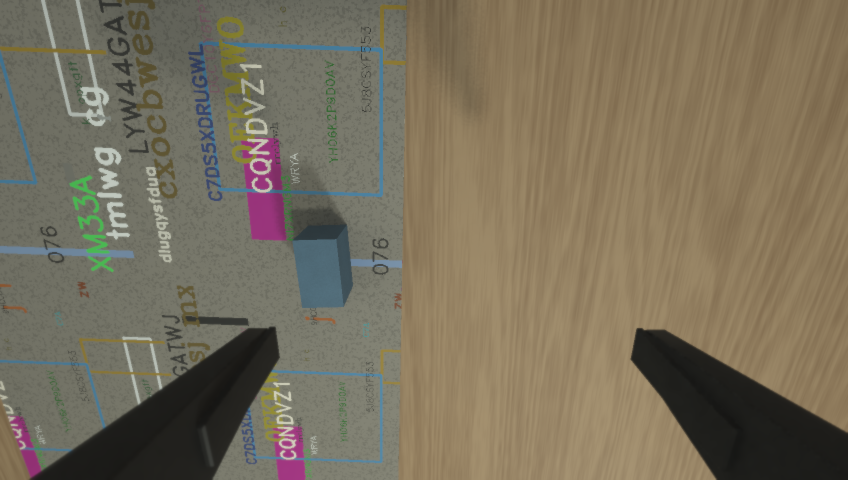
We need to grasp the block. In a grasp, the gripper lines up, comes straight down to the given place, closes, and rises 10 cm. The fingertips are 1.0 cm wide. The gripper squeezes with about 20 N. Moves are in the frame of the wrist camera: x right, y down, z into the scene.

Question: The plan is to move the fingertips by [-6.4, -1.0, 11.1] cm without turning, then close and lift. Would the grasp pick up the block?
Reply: No.

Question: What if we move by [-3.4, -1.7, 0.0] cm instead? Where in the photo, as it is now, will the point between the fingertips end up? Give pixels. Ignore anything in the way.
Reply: [325, 278]

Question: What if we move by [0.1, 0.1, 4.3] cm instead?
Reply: [449, 313]

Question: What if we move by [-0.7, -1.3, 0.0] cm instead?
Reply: [428, 294]

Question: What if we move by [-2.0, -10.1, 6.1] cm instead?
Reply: [395, 63]
